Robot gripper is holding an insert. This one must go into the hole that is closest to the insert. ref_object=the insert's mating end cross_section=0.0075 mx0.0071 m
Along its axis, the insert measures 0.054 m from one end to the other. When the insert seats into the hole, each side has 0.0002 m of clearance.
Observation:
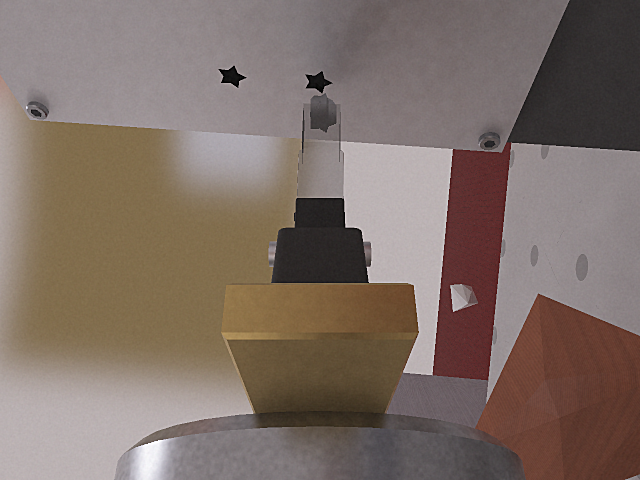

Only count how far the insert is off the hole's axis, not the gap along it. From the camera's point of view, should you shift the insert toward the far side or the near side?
The near side
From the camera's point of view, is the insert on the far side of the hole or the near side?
The far side
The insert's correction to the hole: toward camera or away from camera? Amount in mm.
Toward camera, 2 mm.
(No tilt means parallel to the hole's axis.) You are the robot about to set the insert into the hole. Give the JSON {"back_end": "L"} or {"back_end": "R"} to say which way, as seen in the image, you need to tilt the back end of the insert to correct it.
{"back_end": "L"}
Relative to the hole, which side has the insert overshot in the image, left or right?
Right
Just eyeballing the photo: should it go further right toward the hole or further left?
It should go further left.
